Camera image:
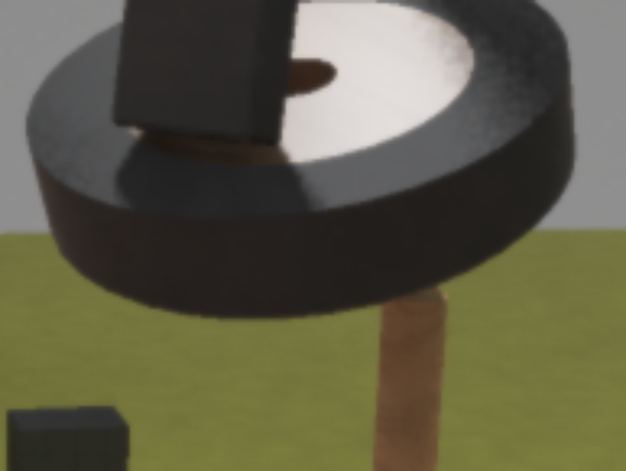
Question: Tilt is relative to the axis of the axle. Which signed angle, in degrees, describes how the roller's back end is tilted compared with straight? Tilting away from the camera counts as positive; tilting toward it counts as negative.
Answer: -21°
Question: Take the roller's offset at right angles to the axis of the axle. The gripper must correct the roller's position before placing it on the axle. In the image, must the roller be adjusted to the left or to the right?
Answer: To the right
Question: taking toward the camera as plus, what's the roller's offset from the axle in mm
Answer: +15.9 mm
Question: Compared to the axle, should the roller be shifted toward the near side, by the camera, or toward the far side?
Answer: Toward the far side, 15.9 mm.
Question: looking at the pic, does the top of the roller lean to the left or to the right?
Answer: left
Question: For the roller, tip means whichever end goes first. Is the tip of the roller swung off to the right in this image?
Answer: Yes.
